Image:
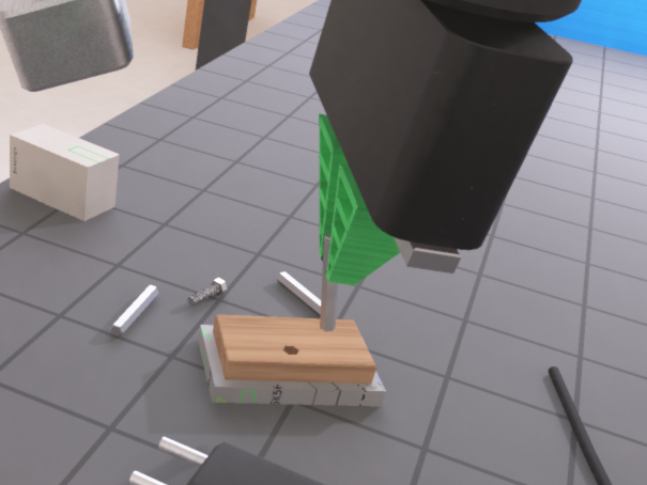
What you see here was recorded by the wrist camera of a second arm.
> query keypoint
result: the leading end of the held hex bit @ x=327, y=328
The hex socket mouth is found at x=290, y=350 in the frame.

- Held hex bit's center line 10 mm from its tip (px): x=328, y=304
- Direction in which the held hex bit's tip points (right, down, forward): [0.03, 0.88, 0.47]
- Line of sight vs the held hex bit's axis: 63°
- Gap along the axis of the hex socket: 10.7 mm
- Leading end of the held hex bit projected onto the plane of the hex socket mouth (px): x=321, y=352
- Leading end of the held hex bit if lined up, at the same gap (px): x=296, y=326
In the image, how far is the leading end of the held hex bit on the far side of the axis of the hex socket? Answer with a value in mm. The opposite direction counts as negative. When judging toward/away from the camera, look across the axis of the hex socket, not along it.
3.7
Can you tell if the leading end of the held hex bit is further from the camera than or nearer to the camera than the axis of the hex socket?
Further
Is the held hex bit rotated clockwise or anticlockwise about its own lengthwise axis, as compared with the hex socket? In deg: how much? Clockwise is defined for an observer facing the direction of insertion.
Can't tell exactly from this view: probably between 17° clockwise and 12° anticlockwise. A closer look or another angle would help.
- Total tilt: 11°
